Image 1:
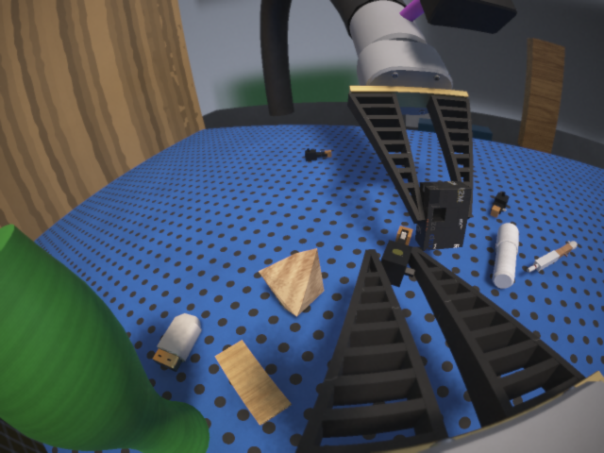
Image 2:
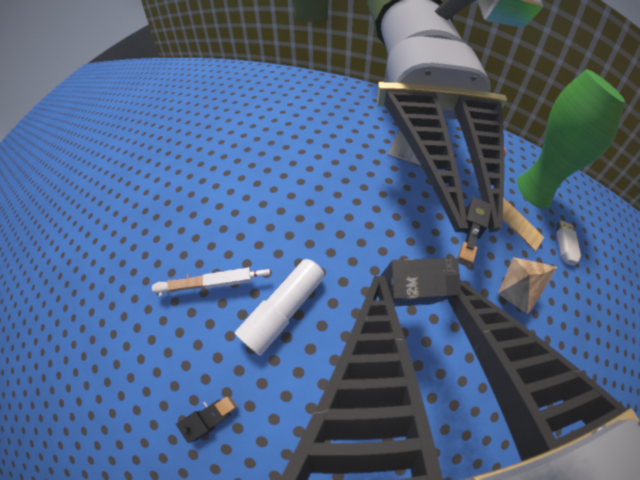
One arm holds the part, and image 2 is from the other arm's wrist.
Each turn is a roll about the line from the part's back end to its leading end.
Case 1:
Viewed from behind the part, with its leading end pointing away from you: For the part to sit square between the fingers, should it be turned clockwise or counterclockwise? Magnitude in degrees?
Counterclockwise, 5°

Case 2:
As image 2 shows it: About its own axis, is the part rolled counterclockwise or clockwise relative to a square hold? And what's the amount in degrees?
Counterclockwise, 5°
